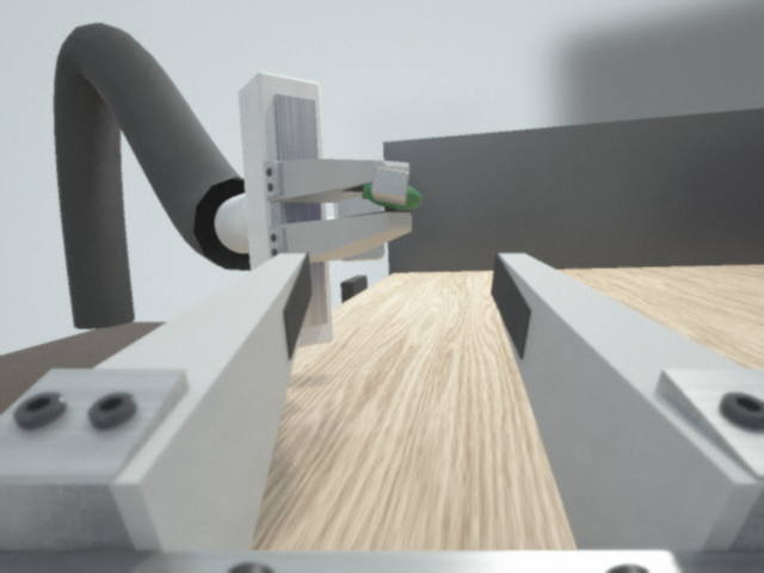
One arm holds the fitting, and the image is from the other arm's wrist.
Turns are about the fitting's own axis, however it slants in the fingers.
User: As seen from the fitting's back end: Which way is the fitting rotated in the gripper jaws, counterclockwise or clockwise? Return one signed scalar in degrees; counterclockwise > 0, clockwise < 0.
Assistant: 12.5
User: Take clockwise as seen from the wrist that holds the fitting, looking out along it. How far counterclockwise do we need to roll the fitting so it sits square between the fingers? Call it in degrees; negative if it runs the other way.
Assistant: -12.5
